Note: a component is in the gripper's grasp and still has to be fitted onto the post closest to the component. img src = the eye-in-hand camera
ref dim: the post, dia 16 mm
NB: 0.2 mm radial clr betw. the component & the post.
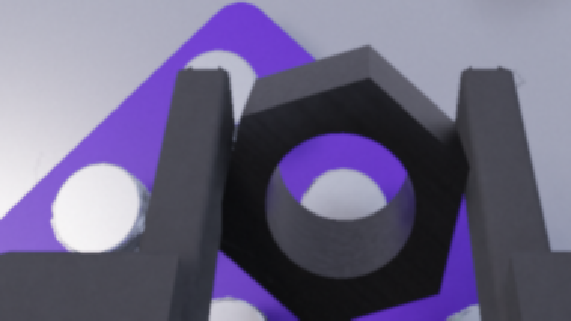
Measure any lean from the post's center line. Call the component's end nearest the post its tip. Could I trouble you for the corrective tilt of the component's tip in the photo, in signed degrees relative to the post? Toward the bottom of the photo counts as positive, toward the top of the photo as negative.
+34°
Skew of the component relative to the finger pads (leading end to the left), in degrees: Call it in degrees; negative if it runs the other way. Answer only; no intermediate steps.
-1
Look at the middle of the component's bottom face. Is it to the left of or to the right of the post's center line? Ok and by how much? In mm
Left, 0.3 mm
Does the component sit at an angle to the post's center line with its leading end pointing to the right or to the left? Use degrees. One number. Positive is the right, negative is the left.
2
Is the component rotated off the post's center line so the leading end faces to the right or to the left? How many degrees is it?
Right, 2°
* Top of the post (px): (343, 213)
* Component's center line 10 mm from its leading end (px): (341, 191)
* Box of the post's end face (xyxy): [302, 171, 384, 257]
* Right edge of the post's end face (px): (384, 213)
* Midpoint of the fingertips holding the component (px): (345, 90)
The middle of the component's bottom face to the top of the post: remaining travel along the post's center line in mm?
Unclear from nearly end-on: roughly 43 to 60 mm. A side view would settle it.
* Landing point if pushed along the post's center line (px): (341, 218)
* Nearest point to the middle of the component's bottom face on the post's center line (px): (346, 150)
